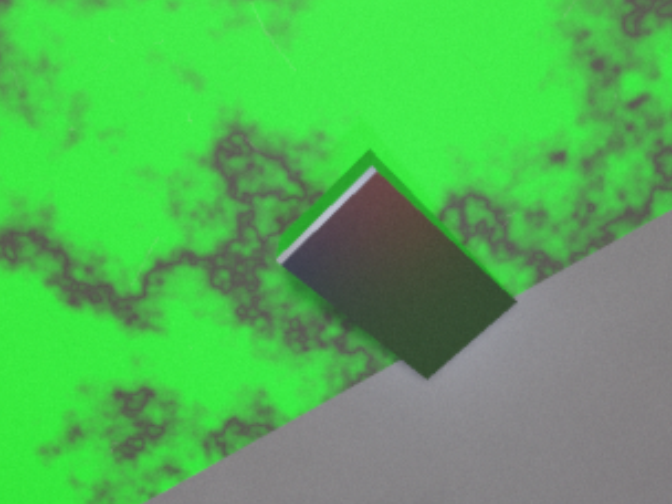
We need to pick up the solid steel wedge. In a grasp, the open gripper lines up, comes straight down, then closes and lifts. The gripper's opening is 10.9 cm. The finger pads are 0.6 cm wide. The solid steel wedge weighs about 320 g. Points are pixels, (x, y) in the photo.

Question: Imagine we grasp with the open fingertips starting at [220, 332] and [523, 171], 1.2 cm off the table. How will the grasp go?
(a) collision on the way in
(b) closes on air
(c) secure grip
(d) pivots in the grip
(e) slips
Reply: c
